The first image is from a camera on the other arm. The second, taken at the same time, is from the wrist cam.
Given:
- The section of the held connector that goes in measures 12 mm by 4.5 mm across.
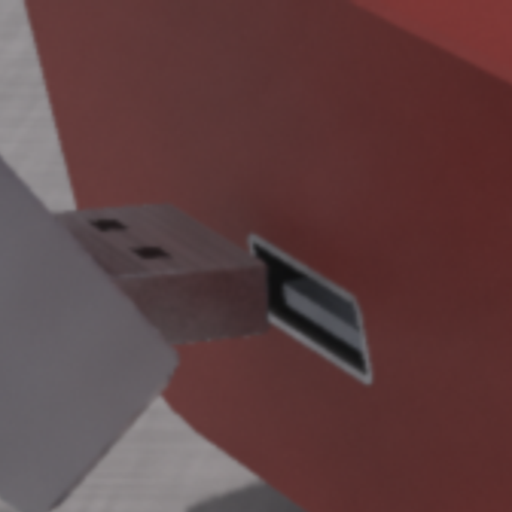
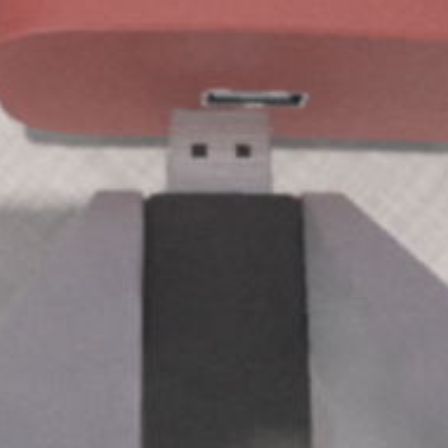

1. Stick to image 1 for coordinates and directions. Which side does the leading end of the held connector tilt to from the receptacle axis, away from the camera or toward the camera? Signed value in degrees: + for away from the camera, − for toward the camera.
4
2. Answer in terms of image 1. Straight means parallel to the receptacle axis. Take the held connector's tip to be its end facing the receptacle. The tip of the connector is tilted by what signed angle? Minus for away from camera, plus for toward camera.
-4°
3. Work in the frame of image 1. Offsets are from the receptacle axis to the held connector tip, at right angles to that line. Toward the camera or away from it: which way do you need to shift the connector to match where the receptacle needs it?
Toward
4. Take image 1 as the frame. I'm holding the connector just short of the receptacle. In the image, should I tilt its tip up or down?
Up
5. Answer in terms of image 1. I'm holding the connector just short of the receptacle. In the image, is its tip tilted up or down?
Down
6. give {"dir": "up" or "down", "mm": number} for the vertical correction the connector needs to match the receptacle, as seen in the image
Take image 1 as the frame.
{"dir": "down", "mm": 3.7}
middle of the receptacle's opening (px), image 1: (310, 308)
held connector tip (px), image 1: (220, 267)
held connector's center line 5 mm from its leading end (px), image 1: (143, 274)
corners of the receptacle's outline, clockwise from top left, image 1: (252, 240), (355, 304), (369, 377), (267, 312)
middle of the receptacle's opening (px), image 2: (254, 99)
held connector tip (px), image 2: (218, 117)
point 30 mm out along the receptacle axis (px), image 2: (257, 335)
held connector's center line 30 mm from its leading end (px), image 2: (224, 356)
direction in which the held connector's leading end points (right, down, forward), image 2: [0.01, -0.95, 0.30]
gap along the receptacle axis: 3.1 mm
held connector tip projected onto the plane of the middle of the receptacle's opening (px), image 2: (218, 93)
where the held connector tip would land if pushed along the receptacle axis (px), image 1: (265, 255)
